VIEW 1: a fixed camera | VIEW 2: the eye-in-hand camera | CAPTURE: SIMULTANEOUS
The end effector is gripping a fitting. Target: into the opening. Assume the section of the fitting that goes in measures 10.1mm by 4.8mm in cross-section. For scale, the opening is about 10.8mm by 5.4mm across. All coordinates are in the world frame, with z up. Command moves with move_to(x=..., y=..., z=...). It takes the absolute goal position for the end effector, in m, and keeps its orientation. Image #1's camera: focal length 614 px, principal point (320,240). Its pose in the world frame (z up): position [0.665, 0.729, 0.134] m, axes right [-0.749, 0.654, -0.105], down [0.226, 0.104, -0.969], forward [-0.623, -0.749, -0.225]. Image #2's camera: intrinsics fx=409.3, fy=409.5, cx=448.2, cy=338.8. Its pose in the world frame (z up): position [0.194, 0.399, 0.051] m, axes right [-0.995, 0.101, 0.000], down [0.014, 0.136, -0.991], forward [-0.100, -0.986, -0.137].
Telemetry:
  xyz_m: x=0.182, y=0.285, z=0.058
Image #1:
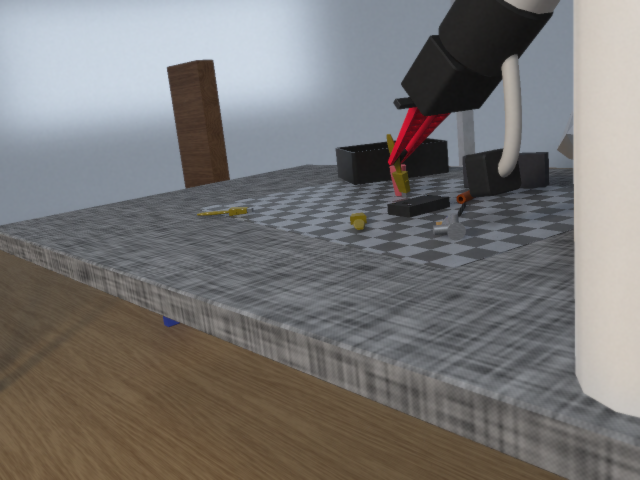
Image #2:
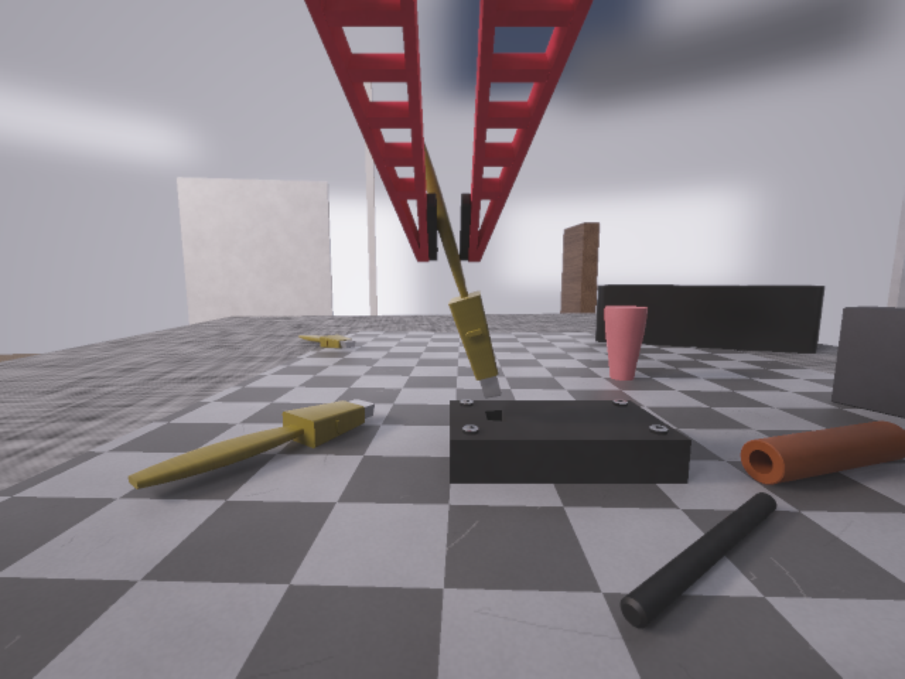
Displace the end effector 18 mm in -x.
move_to(x=0.164, y=0.285, z=0.058)
